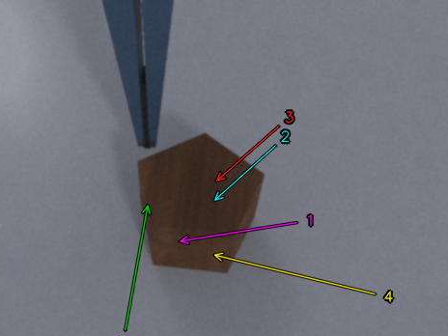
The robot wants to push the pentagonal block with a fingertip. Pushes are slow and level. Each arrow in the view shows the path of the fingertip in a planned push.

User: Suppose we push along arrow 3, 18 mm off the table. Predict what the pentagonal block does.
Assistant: It slides along with almost no turn.
